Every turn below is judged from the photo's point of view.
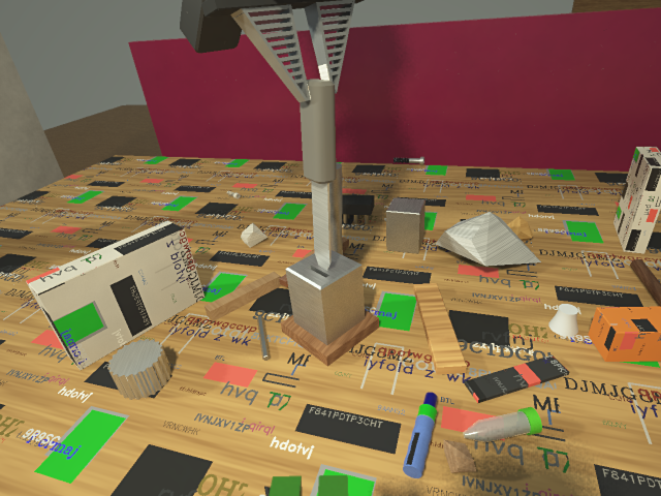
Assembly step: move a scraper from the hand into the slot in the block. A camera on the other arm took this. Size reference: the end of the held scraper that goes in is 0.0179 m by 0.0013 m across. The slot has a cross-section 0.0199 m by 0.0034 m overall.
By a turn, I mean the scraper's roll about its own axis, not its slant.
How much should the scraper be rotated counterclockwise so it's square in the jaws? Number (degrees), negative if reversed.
6
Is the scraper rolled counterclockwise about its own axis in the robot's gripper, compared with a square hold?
no
